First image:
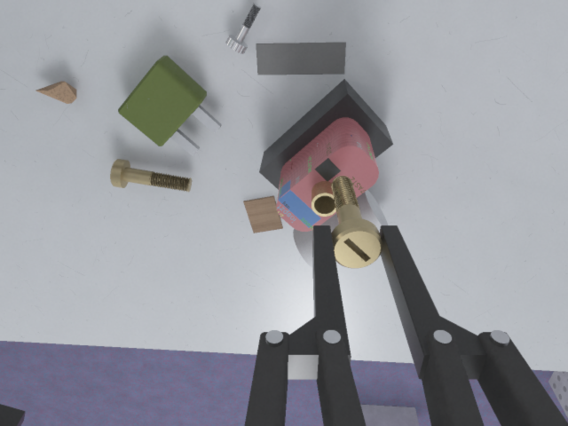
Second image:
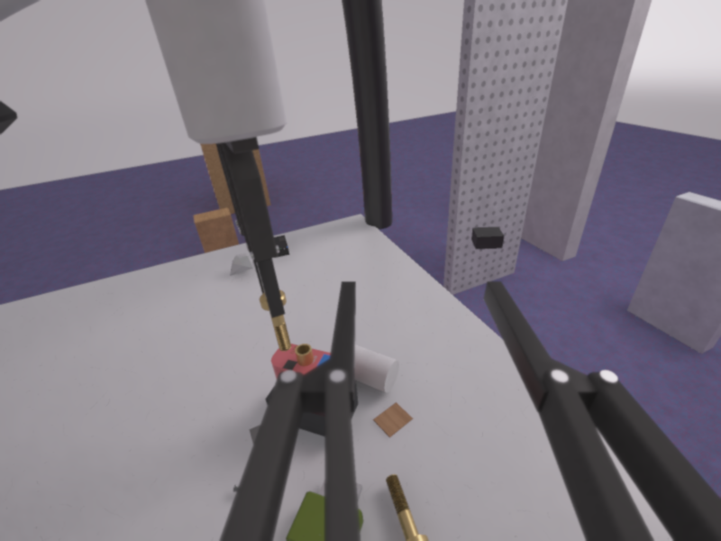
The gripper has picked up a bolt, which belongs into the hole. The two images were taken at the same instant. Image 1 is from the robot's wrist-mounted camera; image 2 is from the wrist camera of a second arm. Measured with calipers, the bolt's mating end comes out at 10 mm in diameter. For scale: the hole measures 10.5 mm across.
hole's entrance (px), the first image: [324, 204]
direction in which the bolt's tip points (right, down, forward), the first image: [0.00, -0.53, 0.85]
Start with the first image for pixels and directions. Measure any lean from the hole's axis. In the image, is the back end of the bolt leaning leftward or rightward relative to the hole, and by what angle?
Rightward, 3°
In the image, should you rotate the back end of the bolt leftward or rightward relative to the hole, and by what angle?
Leftward, 3°
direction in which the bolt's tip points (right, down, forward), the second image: [0.09, 0.86, 0.51]
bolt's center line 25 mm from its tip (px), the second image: [278, 322]
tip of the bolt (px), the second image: [285, 347]
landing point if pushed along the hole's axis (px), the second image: [285, 349]
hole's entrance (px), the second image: [303, 349]
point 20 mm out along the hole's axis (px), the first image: [325, 228]
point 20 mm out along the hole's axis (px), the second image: [299, 330]
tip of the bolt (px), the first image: [341, 184]
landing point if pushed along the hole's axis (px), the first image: [341, 182]
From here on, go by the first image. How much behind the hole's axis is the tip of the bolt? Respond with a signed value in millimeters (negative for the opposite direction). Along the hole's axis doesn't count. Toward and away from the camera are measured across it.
-11
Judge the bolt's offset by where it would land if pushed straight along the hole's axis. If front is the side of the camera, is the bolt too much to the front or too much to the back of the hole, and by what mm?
Too much to the front, 11 mm.
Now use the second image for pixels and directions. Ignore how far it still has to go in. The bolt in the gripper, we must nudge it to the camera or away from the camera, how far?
To the camera, 6 mm.
